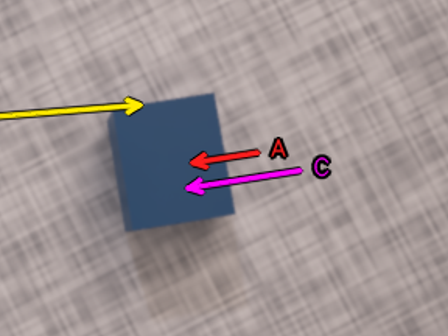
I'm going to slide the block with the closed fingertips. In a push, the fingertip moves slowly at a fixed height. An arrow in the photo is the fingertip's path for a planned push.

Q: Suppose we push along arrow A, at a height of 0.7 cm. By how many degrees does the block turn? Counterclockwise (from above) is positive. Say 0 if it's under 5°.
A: 0

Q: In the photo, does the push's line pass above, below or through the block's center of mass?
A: Through it

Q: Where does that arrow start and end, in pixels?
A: From [257, 152] to [193, 162]
